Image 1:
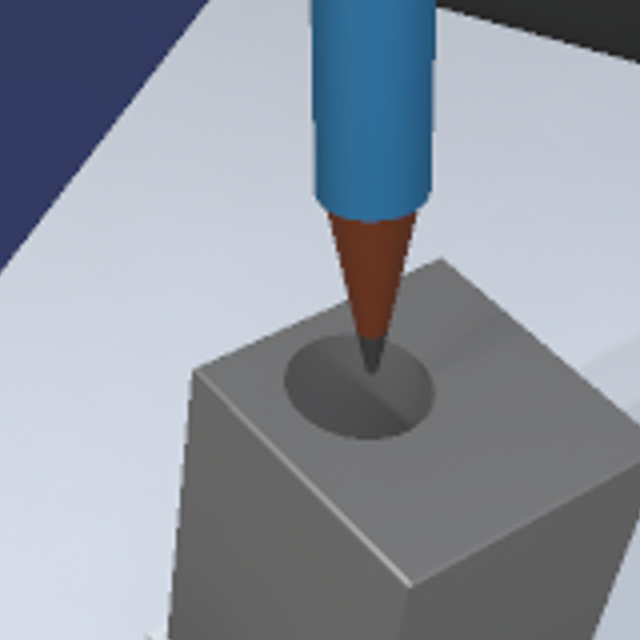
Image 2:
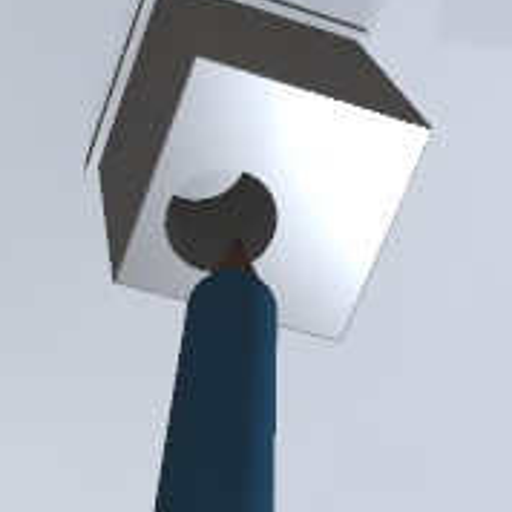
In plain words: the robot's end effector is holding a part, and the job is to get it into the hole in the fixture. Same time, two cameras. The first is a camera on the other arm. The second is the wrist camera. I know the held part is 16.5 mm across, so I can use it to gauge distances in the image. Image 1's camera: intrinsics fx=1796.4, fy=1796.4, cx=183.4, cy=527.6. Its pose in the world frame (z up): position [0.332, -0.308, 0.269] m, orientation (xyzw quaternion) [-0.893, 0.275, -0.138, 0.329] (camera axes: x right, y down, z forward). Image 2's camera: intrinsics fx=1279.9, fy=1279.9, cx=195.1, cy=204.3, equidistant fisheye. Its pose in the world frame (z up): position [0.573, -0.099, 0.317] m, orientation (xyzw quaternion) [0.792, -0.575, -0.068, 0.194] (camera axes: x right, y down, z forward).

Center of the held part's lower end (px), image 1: (372, 371)
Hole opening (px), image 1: (359, 385)
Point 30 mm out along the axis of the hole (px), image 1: (388, 235)
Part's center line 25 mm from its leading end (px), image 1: (372, 231)
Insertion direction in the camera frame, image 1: [-0.07, 0.66, 0.75]
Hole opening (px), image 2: (221, 221)
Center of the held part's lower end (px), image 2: (237, 242)
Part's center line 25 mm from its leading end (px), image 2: (233, 294)
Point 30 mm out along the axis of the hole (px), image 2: (242, 285)
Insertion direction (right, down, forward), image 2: [-0.12, -0.39, 0.92]
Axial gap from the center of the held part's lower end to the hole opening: 6 mm
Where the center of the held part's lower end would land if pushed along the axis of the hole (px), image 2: (233, 230)
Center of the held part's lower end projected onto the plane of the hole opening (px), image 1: (366, 400)
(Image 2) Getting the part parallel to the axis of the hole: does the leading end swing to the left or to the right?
Left
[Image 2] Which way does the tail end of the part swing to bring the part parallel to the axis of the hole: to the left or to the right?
Right
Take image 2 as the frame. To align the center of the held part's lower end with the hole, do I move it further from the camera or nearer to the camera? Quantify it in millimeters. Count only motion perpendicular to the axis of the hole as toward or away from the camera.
3 mm nearer
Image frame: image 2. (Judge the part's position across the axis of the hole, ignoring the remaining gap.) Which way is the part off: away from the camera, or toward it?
away
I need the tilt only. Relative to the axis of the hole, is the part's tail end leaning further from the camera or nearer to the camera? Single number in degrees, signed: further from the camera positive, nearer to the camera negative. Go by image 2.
-5
